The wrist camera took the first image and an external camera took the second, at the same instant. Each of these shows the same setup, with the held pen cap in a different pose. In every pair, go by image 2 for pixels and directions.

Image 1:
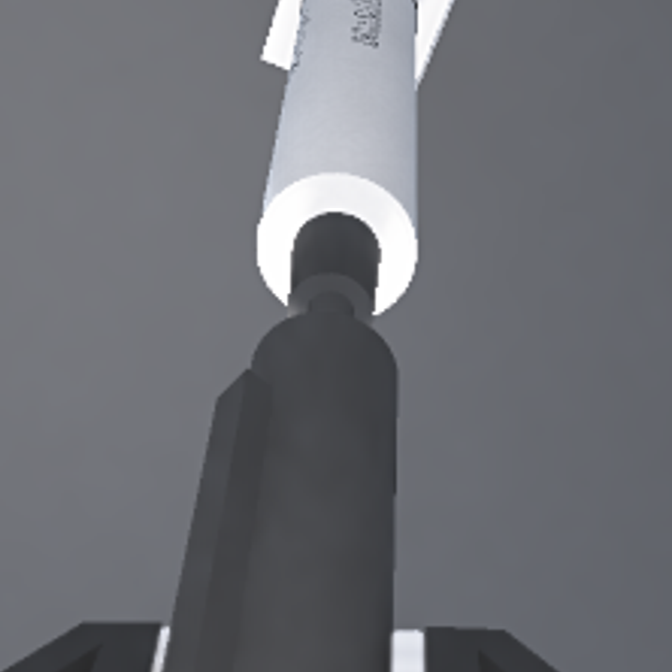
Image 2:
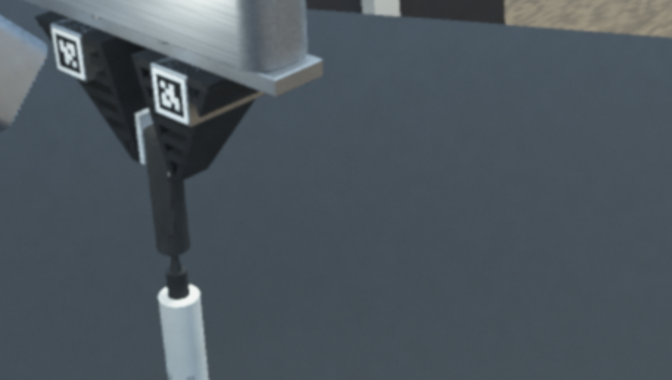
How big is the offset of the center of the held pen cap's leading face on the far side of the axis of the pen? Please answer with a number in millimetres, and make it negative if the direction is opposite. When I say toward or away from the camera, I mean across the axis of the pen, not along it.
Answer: 0.0
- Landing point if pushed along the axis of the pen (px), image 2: (174, 254)
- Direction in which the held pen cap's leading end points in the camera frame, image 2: [0.02, 0.87, 0.50]

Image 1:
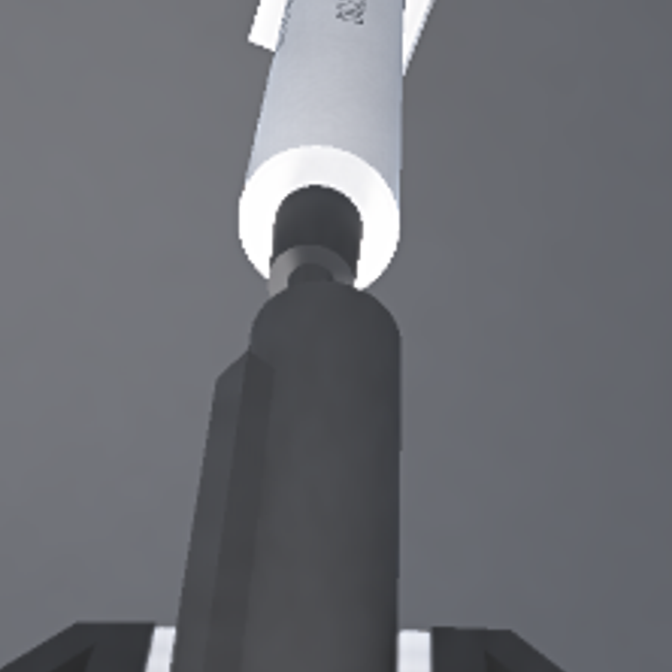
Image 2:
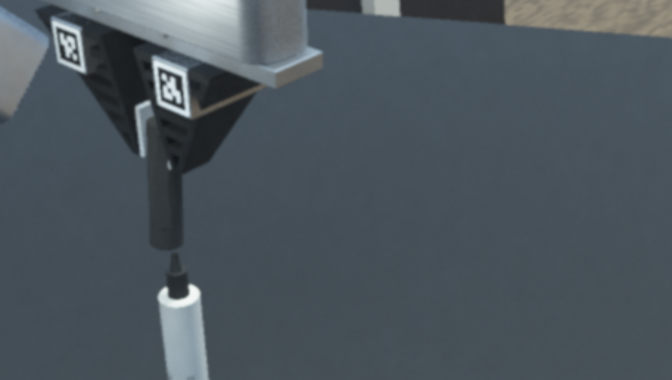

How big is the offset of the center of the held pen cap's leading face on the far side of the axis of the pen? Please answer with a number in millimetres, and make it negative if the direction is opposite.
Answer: 0.8
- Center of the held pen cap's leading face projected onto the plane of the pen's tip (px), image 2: (168, 253)
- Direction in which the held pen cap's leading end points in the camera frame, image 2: [-0.05, 0.90, 0.43]

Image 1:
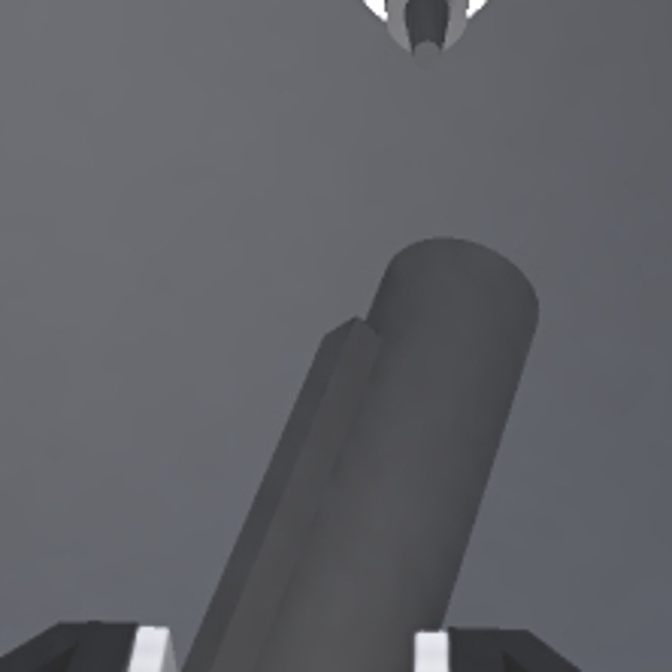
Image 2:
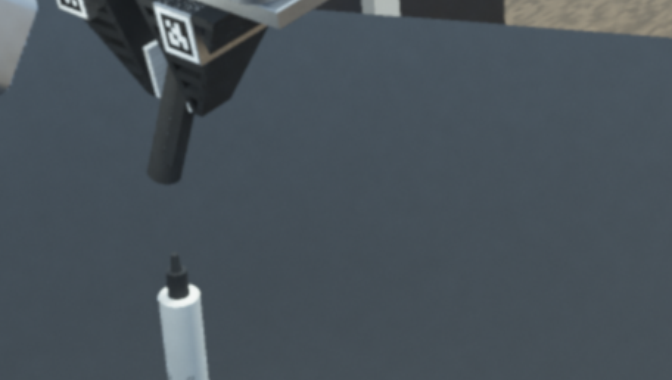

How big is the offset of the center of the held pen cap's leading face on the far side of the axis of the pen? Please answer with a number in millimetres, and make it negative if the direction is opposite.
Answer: 2.7
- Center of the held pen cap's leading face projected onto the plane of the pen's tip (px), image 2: (172, 250)
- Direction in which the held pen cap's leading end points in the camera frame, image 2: [-0.26, 0.78, 0.57]

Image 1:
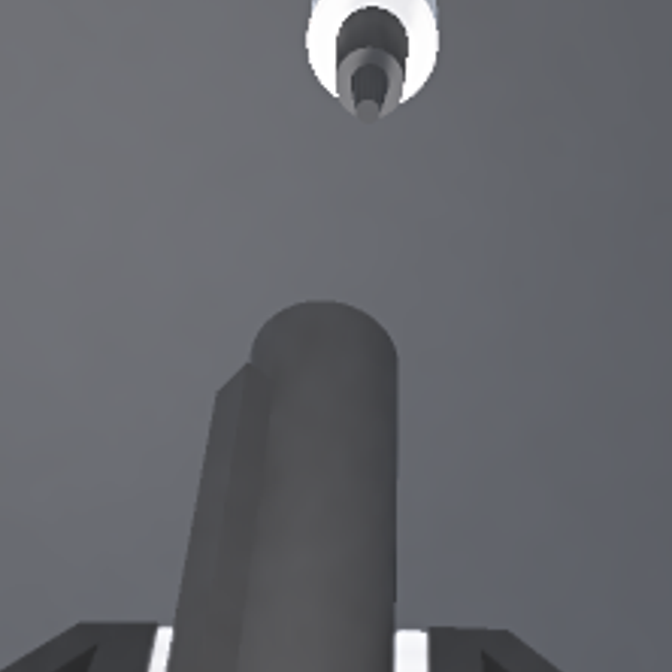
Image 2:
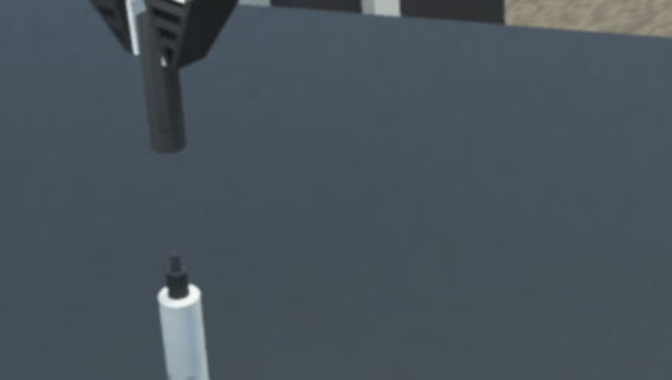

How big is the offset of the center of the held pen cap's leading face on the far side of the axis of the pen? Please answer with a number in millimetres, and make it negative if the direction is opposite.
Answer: -1.1
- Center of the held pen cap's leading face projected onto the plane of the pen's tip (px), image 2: (180, 254)
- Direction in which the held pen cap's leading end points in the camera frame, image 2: [0.02, 0.87, 0.50]
